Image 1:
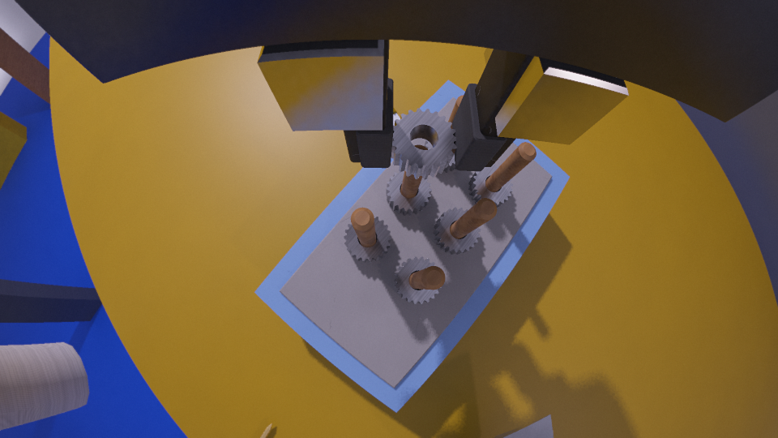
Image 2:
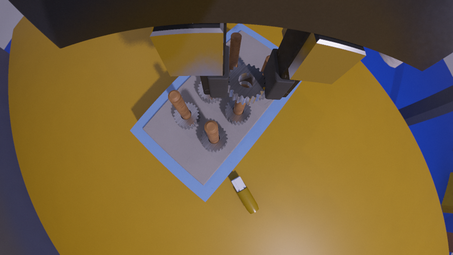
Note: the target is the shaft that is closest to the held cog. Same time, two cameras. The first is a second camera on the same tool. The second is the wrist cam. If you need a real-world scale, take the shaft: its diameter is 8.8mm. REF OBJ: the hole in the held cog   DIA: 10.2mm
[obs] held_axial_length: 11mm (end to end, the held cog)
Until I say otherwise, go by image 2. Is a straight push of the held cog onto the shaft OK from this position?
Yes. It's lined up and straight, so push it straight on.
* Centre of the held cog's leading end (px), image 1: (420, 149)
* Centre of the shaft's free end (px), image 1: (419, 153)
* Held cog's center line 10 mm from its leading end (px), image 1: (423, 138)
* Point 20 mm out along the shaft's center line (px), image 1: (426, 128)
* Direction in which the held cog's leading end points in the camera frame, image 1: [-0.03, 0.20, 0.98]
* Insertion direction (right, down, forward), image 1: [-0.03, 0.20, 0.98]
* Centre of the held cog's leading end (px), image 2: (244, 87)
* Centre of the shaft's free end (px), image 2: (244, 88)
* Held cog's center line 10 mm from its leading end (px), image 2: (246, 80)
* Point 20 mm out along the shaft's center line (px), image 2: (248, 74)
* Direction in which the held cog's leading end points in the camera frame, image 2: [-0.03, 0.20, 0.98]
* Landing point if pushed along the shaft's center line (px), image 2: (244, 89)
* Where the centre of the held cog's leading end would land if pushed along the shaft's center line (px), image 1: (419, 152)
